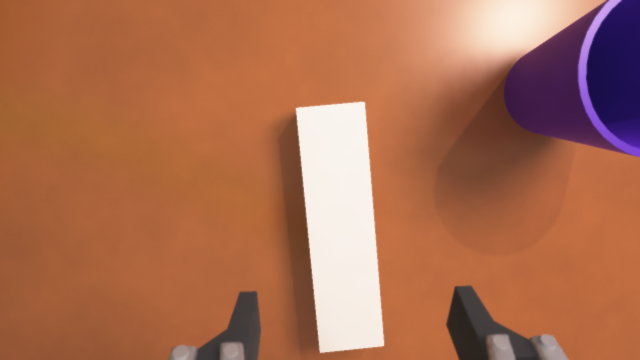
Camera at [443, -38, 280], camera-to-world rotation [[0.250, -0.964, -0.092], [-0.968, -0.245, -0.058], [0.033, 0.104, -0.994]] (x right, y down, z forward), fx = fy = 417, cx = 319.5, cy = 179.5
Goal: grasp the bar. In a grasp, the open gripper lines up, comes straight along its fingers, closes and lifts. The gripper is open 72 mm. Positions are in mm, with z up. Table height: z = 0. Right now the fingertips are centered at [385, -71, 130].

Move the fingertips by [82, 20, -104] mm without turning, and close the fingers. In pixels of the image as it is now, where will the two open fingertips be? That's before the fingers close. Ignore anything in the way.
[277, 104] and [396, 102]

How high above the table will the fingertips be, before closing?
25 mm

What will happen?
It's held firmly, and lifts cleanly.

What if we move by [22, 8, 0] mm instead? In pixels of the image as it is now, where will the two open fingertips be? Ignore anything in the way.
[250, 251] and [445, 247]

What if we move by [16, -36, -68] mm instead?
[345, 246] and [477, 243]
